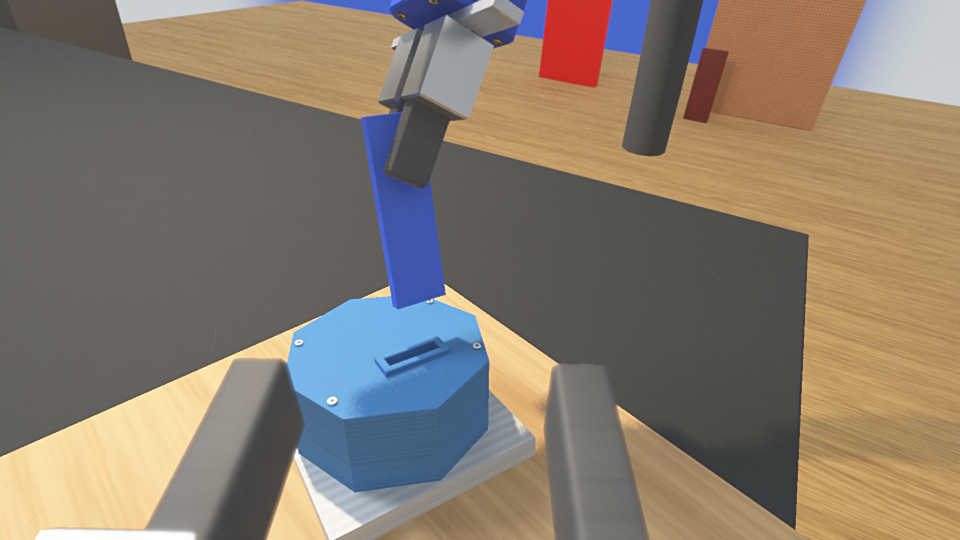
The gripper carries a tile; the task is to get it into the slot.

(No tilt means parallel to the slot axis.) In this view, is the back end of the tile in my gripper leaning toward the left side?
Yes
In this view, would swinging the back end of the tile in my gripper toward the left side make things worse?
Yes
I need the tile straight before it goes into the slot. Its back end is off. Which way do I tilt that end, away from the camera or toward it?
Toward the camera.
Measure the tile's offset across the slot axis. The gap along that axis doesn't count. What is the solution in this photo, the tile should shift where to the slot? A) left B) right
A
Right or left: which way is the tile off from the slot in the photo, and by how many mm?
Right, 5.4 mm
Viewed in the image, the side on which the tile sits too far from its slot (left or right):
Right
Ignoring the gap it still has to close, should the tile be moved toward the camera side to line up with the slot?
Yes
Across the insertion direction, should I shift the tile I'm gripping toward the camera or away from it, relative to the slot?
I should shift it toward the camera.
